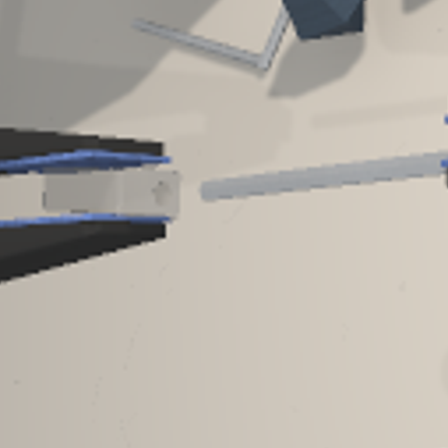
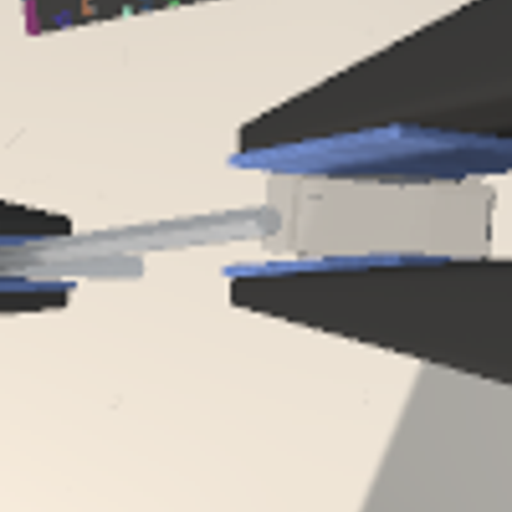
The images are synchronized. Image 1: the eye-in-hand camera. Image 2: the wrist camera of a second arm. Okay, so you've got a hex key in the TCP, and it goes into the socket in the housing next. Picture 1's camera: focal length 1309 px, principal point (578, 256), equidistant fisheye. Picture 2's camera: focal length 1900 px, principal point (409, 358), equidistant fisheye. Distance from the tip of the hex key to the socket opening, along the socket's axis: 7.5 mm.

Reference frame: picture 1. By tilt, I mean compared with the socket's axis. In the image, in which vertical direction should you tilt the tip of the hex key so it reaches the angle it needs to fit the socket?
Up
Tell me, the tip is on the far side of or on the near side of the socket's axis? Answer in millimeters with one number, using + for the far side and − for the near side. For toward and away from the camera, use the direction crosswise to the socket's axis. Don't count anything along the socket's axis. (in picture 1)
1.1
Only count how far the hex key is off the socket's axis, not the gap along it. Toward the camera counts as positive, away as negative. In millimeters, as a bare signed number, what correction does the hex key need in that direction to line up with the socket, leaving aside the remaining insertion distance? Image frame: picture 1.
1.1
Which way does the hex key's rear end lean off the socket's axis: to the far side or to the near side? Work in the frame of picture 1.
Near side
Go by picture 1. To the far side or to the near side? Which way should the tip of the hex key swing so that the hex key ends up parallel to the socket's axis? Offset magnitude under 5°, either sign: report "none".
none
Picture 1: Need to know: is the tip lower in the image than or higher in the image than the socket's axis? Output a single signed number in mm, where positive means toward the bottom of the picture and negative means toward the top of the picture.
-0.6
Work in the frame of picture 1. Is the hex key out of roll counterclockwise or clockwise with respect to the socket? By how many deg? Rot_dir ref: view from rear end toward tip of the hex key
Unclear from this view: probably between 35° clockwise and 4° counterclockwise. I'd look again from closer, or from another side.
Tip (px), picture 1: (205, 191)
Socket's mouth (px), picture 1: (162, 193)
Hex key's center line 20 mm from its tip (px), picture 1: (309, 178)
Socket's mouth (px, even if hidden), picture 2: (301, 214)
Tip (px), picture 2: (270, 220)
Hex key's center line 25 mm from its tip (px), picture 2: (136, 239)
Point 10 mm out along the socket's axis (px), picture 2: (247, 211)
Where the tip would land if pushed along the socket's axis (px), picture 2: (312, 223)
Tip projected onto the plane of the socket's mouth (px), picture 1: (168, 189)
